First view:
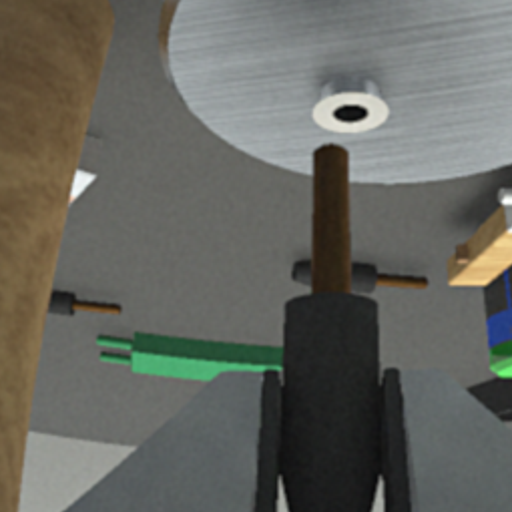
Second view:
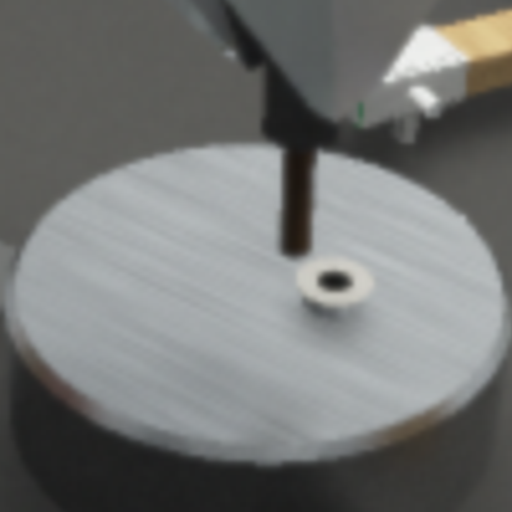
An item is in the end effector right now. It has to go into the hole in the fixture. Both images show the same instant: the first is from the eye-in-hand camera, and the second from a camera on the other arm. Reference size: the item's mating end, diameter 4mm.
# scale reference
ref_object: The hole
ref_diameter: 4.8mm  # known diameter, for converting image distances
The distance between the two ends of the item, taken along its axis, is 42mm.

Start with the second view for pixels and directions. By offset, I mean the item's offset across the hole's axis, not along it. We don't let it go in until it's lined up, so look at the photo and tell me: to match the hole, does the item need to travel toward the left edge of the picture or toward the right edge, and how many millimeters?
Toward the right edge, 5 mm
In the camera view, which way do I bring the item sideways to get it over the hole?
To the right
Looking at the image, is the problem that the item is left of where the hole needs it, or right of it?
It's left of it.
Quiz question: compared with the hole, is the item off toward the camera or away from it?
Toward it
